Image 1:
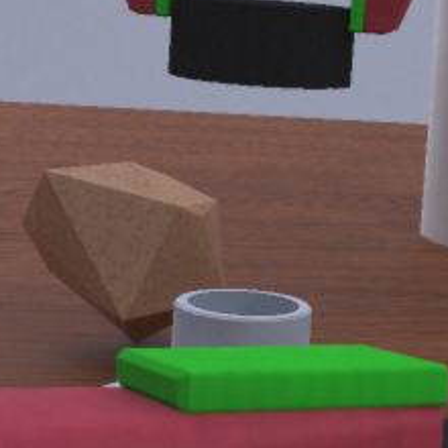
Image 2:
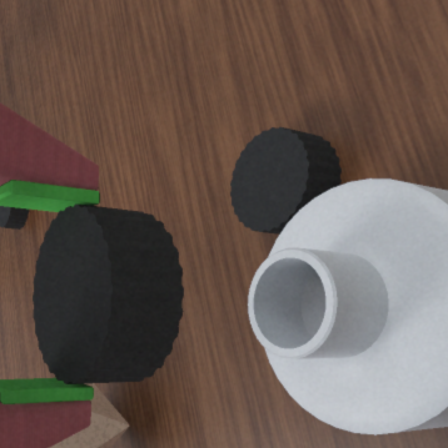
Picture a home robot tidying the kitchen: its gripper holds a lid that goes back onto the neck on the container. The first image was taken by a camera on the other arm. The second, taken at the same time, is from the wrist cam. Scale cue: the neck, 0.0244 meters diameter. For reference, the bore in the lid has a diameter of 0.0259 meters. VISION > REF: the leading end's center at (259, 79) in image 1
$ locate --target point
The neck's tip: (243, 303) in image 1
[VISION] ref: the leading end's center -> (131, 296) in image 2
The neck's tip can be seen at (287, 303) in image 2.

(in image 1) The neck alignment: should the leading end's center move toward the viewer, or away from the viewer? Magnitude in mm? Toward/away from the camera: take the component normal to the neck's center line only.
toward, 0.5 mm
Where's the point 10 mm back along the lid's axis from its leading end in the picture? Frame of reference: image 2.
(84, 294)
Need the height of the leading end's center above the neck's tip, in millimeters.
39.8 mm
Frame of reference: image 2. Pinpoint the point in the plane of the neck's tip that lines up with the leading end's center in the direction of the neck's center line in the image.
(285, 302)
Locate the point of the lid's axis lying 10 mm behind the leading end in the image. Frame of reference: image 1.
(263, 22)
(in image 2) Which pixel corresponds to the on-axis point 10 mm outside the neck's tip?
(252, 301)
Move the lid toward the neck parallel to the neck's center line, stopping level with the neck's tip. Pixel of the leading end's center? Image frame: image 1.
(244, 302)
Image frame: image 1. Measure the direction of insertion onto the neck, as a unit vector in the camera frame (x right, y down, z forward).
[-0.08, 0.99, 0.13]
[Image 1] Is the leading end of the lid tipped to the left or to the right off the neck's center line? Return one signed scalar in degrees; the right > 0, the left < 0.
0
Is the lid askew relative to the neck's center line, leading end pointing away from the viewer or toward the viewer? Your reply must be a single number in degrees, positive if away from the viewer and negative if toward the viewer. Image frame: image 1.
0
